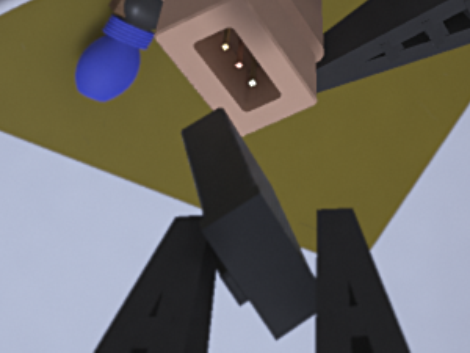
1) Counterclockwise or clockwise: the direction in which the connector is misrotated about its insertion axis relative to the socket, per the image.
clockwise
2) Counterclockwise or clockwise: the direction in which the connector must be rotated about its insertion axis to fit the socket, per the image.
counterclockwise
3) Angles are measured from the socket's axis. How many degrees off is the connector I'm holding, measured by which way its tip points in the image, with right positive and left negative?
-12°
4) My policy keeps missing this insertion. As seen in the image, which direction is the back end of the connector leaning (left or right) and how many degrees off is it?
Right, 12 degrees
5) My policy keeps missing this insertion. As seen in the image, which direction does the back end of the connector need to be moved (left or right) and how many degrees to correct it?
Left, 12 degrees
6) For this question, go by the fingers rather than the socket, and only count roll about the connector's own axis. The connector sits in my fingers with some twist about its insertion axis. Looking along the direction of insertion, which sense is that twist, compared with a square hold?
Counterclockwise
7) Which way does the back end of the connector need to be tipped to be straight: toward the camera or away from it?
The back end needs to be tipped away from the camera.
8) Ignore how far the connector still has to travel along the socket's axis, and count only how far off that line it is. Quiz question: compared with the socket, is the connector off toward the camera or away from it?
Away from it
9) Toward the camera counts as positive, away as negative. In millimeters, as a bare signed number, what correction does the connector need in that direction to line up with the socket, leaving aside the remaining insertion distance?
2.1
